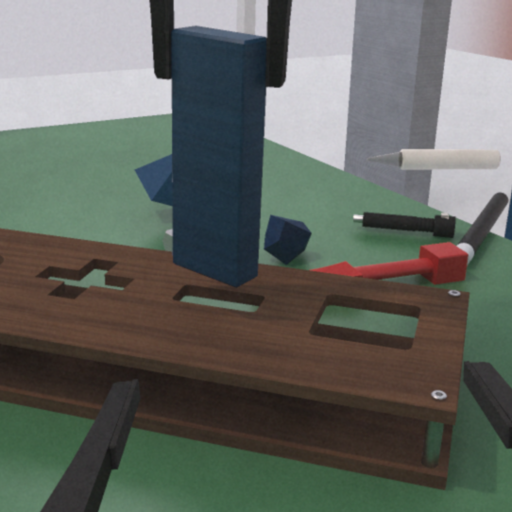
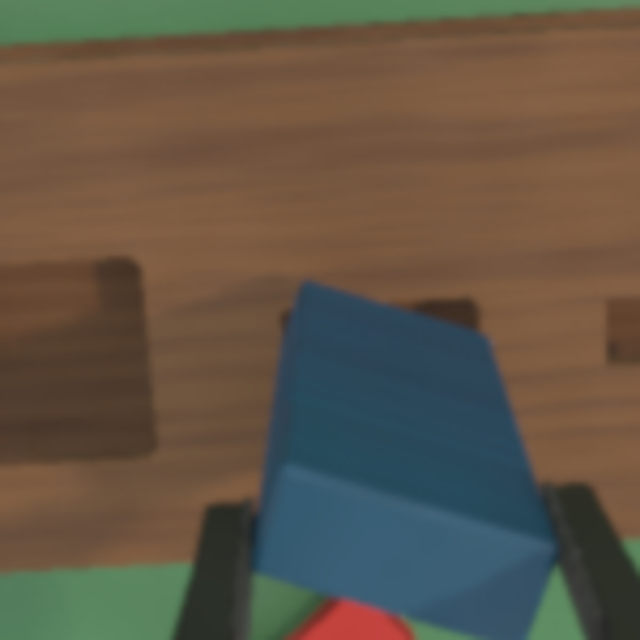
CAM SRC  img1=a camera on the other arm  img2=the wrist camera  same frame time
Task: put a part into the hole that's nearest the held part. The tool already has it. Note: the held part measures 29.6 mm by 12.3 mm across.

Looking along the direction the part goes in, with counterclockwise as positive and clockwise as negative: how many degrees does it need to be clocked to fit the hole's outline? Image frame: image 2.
21°
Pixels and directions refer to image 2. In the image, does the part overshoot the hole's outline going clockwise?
Yes.
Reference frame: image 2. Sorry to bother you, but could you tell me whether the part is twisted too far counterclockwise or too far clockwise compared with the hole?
Clockwise
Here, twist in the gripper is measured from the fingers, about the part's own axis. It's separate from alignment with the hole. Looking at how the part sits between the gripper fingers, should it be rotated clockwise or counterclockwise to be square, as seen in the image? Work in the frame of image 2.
Counterclockwise
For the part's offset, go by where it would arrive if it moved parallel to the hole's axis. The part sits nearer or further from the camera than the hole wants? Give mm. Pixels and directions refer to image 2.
Nearer, 4.2 mm.
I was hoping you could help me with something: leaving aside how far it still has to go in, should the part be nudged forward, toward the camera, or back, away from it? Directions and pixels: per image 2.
back
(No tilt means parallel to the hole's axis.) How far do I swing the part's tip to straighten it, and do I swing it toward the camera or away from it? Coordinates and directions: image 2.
2°, toward the camera
